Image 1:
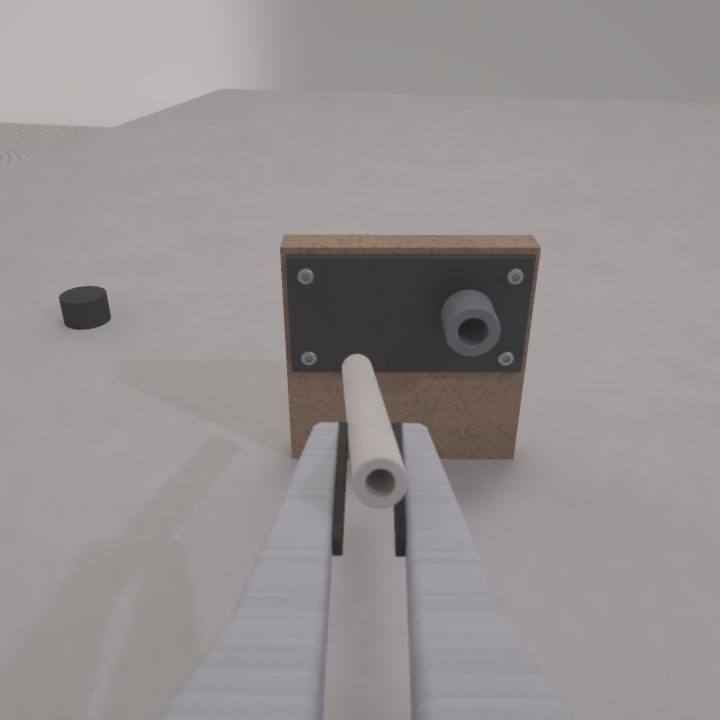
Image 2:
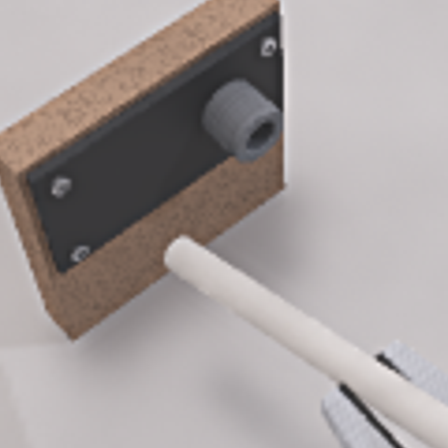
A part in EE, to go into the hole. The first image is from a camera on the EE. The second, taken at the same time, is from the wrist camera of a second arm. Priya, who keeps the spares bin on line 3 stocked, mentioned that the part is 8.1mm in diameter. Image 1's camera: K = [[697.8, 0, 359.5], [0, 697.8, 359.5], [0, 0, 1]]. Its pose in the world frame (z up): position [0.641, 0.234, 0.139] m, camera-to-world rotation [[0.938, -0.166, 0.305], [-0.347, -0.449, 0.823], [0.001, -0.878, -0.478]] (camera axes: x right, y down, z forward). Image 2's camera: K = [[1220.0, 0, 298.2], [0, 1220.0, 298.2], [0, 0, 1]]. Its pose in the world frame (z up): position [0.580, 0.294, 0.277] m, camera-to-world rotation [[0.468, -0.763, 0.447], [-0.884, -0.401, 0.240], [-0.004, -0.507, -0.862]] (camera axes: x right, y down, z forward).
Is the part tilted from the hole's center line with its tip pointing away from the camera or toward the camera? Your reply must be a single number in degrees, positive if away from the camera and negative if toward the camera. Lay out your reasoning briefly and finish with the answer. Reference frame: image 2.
If it were straight, the part would be seen about 62° from end-on
It's seen about 46° from end-on
Its rear end leans 62 - 46 = 16° toward the camera, so its tip points away from the camera
=> +16

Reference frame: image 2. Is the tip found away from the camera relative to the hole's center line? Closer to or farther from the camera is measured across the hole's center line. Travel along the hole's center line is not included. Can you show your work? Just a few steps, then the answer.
Image 2: tip at (179, 253), hole at (261, 137)
Image 1: tip at (356, 369), hole at (473, 332)
Let g be the gap along the axis, d the offset away from image 2's camera, and s the offset downward in image 2
s ≈ 31.9 mm
In image 2 it looks 3.6 mm out along the axis: 0.88 g + 0.48 d - 0.03 s = 3.6
In image 1 it looks -0.1 mm out along the axis: 0.47 g + 0.88 d + 0.04 s = -0.1
Solving: g = 8.5 mm, d = -6.1 mm
=> No

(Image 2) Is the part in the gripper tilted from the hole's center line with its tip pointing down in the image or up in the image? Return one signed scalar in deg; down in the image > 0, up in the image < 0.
+9

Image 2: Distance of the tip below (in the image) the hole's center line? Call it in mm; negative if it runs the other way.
+31.9
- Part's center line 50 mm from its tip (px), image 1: (367, 418)
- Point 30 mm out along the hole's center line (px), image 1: (491, 389)
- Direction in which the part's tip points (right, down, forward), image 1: [-0.04, -0.18, 0.98]
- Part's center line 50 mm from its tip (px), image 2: (331, 355)
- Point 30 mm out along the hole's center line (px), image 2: (350, 218)
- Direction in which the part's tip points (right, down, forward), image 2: [-0.67, -0.43, 0.61]
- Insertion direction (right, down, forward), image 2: [-0.67, -0.64, 0.38]
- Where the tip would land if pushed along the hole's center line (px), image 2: (156, 230)
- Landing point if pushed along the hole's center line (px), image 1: (357, 354)

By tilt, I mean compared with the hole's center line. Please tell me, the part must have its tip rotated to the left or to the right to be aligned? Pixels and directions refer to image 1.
To the right.

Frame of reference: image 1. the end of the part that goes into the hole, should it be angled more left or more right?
right
